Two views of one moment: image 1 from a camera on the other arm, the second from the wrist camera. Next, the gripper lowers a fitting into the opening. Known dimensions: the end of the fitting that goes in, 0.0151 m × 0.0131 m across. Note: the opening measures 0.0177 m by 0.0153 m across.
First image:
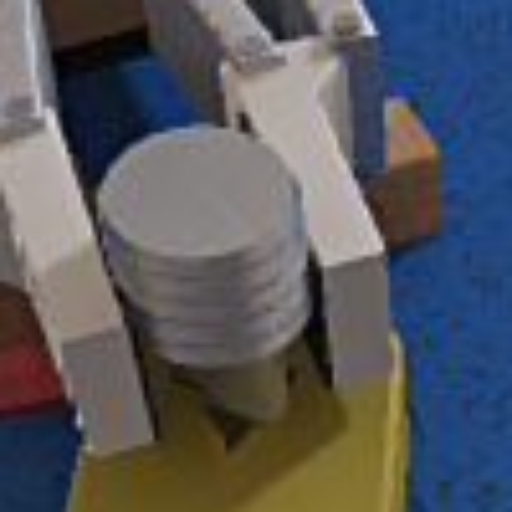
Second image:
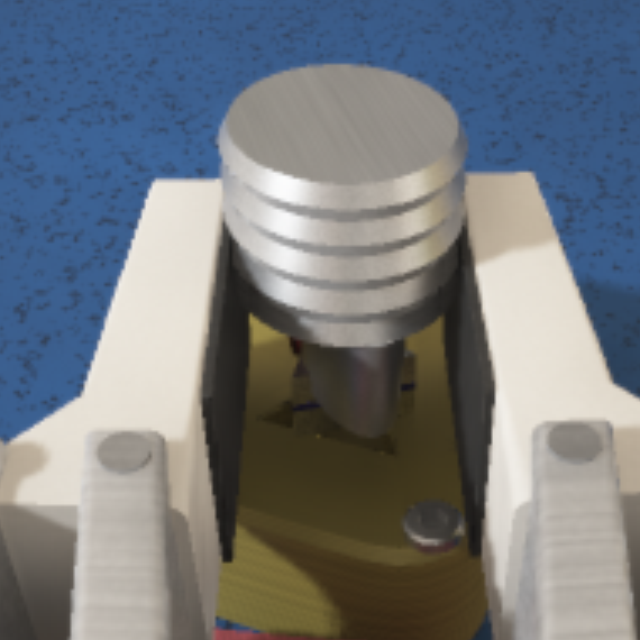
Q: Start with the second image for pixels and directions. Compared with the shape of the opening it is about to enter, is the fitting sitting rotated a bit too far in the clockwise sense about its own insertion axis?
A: No
